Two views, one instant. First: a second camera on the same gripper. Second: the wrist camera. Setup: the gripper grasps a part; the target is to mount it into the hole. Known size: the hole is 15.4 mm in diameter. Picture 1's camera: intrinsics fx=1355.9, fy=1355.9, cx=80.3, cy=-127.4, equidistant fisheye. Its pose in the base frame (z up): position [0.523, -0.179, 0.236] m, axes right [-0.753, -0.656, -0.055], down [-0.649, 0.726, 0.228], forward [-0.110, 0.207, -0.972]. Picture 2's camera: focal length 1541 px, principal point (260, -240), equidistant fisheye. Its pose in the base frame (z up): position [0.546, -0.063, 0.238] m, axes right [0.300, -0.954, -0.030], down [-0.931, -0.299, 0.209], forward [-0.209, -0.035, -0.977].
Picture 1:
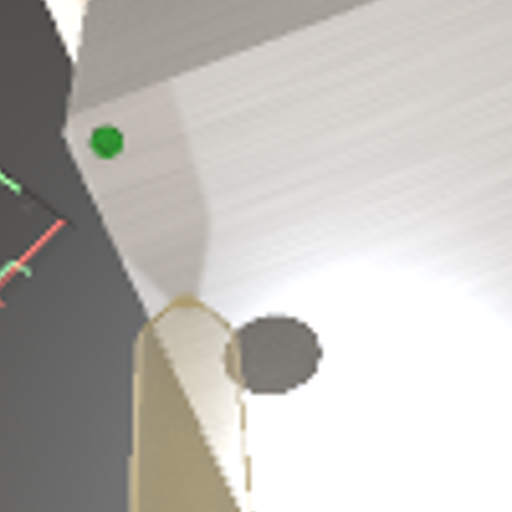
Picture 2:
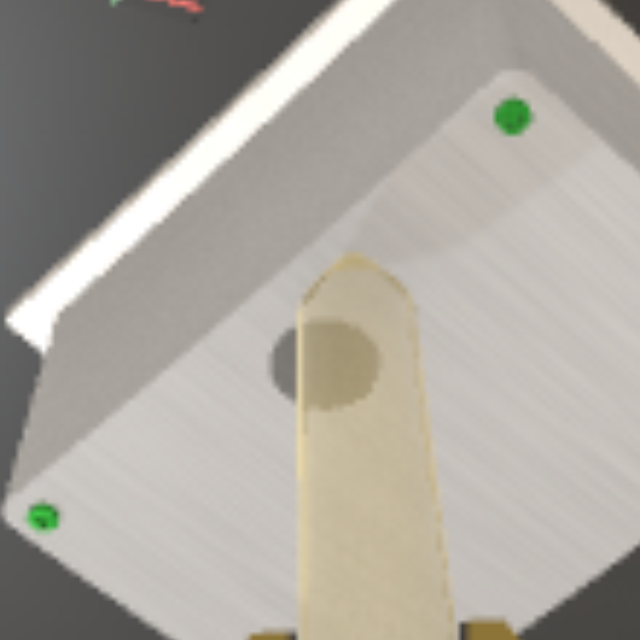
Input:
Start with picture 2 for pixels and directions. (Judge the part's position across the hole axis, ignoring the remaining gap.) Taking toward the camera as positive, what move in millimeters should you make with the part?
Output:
-16 mm

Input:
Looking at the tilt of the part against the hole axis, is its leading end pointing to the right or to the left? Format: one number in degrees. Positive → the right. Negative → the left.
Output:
-1
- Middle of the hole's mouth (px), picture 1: (273, 356)
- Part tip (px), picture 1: (185, 303)
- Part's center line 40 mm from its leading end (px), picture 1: (190, 462)
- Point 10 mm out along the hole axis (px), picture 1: (277, 393)
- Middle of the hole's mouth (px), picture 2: (325, 365)
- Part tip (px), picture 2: (353, 263)
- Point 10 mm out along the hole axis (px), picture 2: (325, 407)
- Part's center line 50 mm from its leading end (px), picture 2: (368, 500)
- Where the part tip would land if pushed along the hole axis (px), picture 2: (353, 262)
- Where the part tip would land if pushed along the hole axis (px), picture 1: (185, 302)

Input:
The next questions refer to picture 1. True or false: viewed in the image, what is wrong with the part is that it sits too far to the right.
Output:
False

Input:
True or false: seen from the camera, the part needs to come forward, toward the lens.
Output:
False
